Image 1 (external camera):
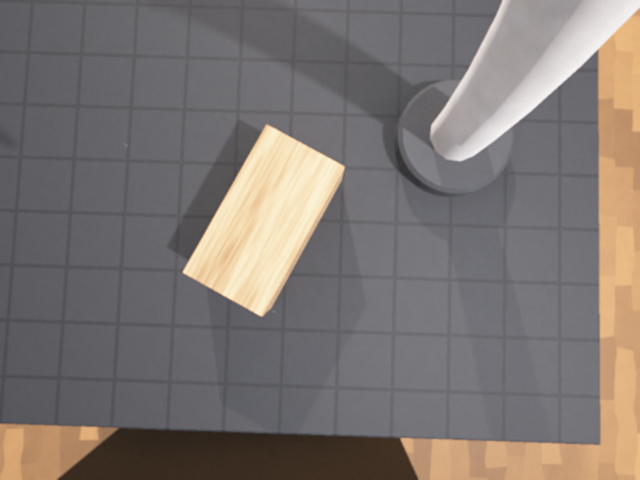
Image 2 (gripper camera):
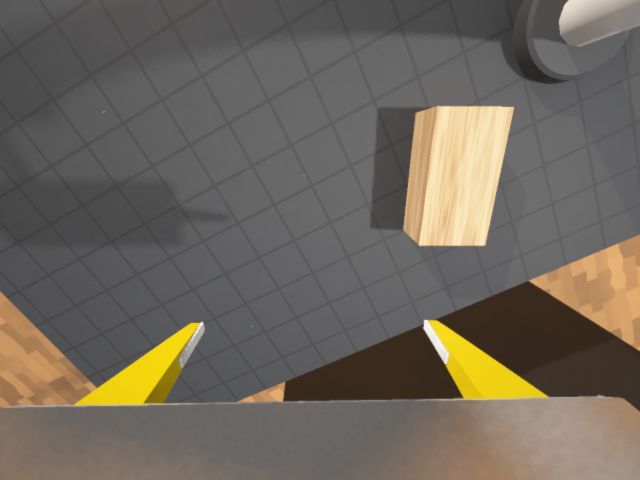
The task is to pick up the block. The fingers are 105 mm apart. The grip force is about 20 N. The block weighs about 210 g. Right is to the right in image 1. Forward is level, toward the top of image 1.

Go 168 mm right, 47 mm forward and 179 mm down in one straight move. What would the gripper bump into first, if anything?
The block
